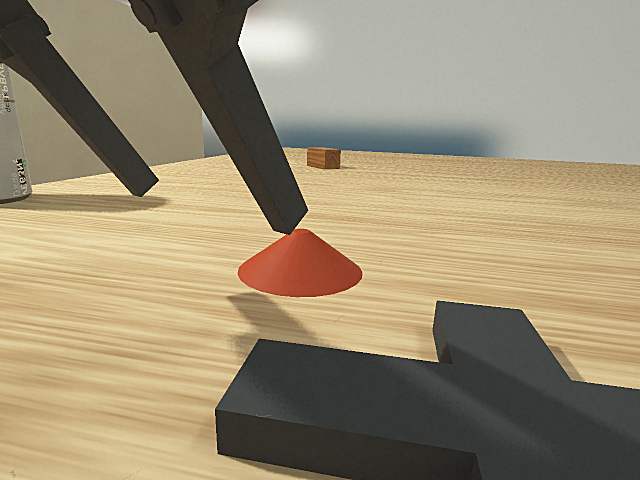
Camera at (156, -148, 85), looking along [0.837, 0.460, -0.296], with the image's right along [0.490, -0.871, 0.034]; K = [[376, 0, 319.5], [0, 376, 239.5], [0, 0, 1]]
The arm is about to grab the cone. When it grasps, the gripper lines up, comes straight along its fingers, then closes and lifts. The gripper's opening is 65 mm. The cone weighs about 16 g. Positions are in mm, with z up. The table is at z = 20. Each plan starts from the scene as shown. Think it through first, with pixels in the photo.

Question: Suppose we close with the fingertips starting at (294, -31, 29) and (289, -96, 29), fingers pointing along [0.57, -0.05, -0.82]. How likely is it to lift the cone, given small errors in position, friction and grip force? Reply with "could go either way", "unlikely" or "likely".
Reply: Open fingertips: (247, 237) and (363, 267)
Their height above the table: 9 mm
Way in: clear.
The fingers overlap it by 9 mm from their tips.
They meet a corner or a slope.
That's too steep for friction to hold.
Answer: unlikely

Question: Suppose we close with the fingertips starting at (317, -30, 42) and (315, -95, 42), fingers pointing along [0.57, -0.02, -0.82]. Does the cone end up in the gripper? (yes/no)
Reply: Open fingertips: (272, 205) and (385, 224)
Their height above the table: 22 mm
Way in: clear.
Between the pads: nothing. They close 10 mm to the side of it.
Answer: no
